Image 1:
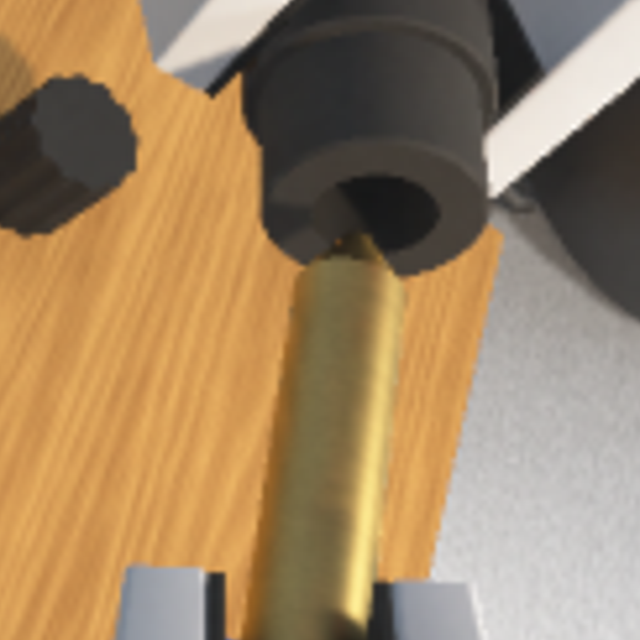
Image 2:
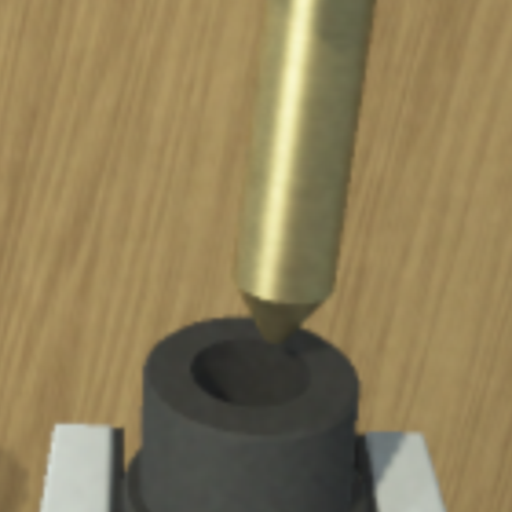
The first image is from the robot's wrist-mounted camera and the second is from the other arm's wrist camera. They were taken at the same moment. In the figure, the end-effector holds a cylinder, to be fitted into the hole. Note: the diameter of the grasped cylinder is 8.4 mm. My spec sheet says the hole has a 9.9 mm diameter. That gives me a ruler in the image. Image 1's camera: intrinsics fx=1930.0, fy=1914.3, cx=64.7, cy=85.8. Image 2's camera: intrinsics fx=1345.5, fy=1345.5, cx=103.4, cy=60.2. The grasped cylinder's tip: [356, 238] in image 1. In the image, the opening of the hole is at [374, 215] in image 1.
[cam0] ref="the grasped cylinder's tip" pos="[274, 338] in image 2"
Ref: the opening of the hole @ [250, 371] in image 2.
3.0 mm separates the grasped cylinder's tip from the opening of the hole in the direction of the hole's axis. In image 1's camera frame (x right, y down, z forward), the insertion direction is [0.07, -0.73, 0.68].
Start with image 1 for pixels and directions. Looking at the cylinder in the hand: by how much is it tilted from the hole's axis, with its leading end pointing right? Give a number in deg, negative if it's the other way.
8
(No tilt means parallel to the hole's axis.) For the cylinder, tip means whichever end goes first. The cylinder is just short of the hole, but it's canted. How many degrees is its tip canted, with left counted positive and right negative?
-8°
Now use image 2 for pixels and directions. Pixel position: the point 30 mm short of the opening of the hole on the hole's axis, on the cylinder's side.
[269, 28]
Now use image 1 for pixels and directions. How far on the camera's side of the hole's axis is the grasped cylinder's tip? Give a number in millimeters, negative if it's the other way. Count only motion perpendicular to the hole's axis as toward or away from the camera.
1
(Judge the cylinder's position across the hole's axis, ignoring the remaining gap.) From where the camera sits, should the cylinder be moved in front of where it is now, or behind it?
behind
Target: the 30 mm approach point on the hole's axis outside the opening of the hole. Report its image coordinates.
[393, 560]
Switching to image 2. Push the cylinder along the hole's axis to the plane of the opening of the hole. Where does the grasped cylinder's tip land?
[272, 369]
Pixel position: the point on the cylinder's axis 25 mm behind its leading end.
[314, 42]
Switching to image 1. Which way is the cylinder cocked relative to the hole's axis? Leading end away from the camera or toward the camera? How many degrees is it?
Toward, 1°
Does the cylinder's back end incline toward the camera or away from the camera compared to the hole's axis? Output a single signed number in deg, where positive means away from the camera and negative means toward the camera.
1
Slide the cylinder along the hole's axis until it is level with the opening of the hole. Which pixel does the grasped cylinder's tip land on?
[354, 207]
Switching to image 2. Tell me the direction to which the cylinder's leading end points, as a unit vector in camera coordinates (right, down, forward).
[-0.09, 0.96, 0.25]
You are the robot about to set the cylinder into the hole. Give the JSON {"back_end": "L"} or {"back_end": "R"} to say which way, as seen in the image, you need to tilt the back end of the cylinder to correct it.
{"back_end": "L"}
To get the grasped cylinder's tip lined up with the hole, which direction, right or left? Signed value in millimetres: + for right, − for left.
-2
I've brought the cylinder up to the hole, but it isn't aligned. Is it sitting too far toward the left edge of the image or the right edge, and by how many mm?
The right edge, 2 mm
